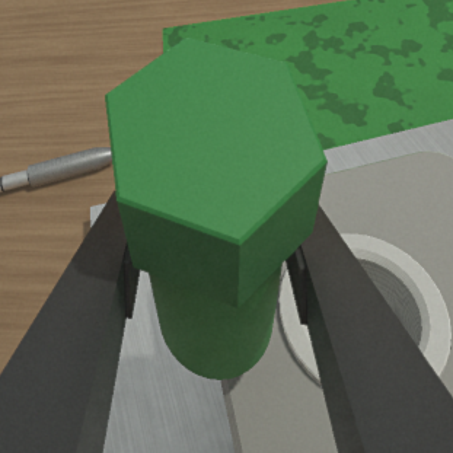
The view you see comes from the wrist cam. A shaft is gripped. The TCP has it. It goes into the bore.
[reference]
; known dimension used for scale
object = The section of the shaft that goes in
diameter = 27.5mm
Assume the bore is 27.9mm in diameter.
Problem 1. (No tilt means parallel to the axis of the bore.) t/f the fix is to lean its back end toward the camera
false
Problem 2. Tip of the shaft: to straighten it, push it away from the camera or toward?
Toward
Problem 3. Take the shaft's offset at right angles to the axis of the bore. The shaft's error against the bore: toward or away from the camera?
Toward
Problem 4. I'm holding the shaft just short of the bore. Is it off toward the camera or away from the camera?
It's off toward the camera.
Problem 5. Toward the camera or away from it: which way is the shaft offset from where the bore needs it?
Toward
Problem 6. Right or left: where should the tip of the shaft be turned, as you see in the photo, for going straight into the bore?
right
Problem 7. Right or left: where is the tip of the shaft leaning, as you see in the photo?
left
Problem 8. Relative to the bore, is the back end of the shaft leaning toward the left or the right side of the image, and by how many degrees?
Toward the right side, 7 degrees
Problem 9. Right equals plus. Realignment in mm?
35 mm
